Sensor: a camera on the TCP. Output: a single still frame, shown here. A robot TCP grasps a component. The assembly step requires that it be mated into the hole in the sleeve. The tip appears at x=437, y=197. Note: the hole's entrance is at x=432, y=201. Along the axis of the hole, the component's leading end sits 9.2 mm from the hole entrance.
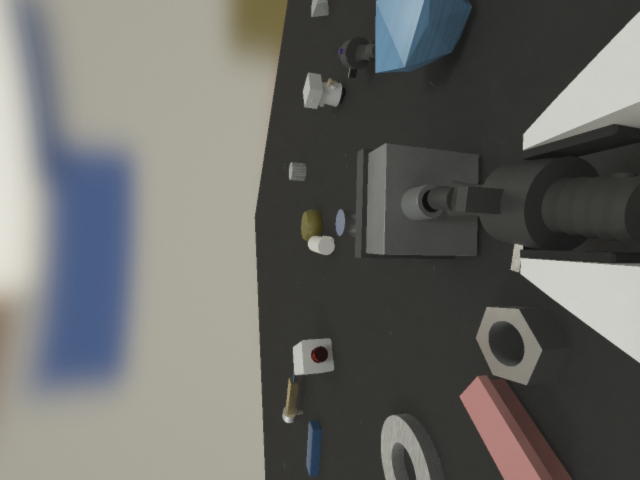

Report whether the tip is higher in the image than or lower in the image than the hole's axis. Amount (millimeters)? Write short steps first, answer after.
Tip at x=437, y=197, hole at x=432, y=201
Gap along the axis ≈ 9.2 mm
Pushed straight in, it lands at x=422, y=200
Its miss has a component of 2.0 px toward the top of the picture
Scale that way ≈ 2.54 px/mm
Offset = 2.0 / 2.54 = 0.8 mm
Answer: Higher, 0.8 mm
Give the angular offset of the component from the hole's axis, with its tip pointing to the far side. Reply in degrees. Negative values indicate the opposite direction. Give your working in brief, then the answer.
If it were straight, the component would be seen about 37° from end-on
It's seen about 32° from end-on
Its tail end leans 37 - 32 = 5° to the near side, so its tip points to the far side
Answer: 5
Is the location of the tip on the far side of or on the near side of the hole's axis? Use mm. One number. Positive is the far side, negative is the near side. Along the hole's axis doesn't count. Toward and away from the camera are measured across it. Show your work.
Tip at x=437, y=197, hole at x=432, y=201
Gap along the axis ≈ 9.2 mm
Pushed straight in, it lands at x=422, y=200
Its miss has a component of 9.0 px to the near side
Scale that way ≈ 2.19 px/mm
Offset = 9.0 / 2.19 = 4.1 mm
Answer: -4.1
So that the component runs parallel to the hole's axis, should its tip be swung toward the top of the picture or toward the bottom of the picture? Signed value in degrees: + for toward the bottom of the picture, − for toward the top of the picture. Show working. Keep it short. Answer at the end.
Tip at x=437, y=197
50 mm back along its center line: x=563, y=205
If it were straight, that would be at x=579, y=170
The difference has a component of 31.7 px toward the bottom of the picture
At about 4.54 px/mm, that's 31.7 / 4.54 = 7.0 mm
Its tail end leans asin(7.0 / 50) = 8° that way, so its tip points toward the top of the picture
Answer: 8
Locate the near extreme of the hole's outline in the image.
x=422, y=203
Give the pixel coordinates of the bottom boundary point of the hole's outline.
x=434, y=212
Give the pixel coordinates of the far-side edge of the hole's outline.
x=441, y=199
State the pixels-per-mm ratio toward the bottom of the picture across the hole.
2.5
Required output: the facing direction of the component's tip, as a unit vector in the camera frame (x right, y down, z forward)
[-0.21, -0.16, 0.97]
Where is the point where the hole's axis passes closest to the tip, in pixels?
x=447, y=198
